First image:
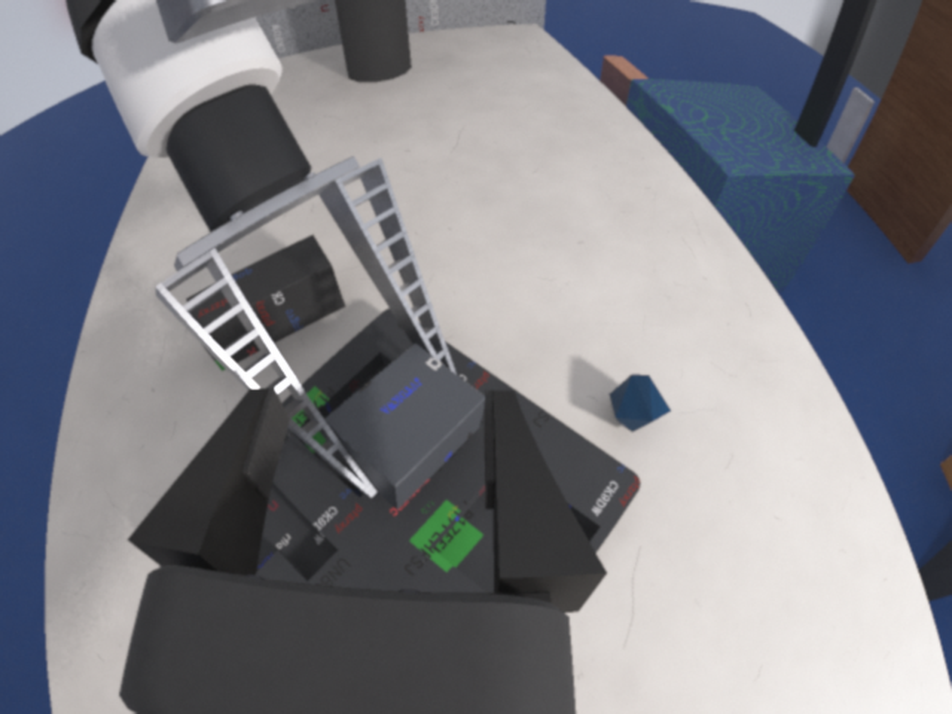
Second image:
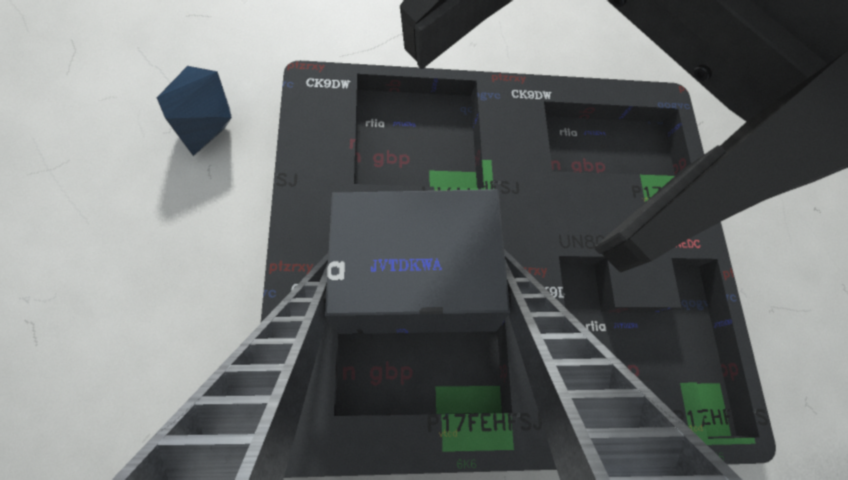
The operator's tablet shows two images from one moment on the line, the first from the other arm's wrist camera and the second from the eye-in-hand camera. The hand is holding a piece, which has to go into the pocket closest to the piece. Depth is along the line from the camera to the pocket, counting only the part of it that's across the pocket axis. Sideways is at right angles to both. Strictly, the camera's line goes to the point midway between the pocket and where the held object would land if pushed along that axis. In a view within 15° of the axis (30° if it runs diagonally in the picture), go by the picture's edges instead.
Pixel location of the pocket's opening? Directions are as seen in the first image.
(369,419)

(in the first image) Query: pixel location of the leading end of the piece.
(406,439)

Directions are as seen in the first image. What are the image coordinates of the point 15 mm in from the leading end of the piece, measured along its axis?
(406,424)

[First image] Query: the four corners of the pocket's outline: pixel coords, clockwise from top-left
(293,433), (380,351), (449,404), (359,497)

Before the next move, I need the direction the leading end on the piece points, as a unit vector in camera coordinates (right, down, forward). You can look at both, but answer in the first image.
[-0.12, 0.59, 0.80]

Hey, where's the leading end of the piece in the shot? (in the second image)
(416,276)

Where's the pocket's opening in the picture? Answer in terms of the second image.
(423,343)

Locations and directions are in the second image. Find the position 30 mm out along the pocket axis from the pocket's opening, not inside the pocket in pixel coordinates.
(435,331)

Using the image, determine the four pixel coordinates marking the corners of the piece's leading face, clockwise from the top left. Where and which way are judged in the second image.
(345,228), (485,225), (494,329), (341,332)

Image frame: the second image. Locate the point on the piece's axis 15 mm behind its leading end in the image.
(416,263)

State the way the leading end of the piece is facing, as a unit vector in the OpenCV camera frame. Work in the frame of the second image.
[0.01, 0.39, 0.92]

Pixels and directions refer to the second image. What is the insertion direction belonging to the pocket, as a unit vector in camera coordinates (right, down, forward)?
[-0.11, 0.34, 0.94]

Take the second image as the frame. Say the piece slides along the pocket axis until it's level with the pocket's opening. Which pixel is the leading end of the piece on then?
(414,280)

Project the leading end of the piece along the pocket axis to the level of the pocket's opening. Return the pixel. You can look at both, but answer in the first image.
(408,444)

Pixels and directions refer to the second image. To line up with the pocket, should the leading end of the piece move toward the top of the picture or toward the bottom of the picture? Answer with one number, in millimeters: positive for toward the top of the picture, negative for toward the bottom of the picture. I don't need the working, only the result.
-24

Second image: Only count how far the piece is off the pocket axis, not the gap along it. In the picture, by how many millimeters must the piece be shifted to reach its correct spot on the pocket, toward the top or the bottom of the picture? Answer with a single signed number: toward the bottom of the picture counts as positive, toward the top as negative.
+24 mm

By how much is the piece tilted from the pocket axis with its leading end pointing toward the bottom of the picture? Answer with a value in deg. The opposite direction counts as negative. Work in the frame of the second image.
+3.3

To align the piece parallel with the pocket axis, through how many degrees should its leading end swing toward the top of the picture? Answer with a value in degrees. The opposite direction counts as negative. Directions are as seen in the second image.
+3.3

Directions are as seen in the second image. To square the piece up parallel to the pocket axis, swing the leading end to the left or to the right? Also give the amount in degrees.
7.0 degrees left

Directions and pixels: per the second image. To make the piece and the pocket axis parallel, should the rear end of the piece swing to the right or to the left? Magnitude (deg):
7.0 degrees right

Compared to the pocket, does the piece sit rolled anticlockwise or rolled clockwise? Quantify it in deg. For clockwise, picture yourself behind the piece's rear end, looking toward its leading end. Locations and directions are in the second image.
0.1 degrees clockwise
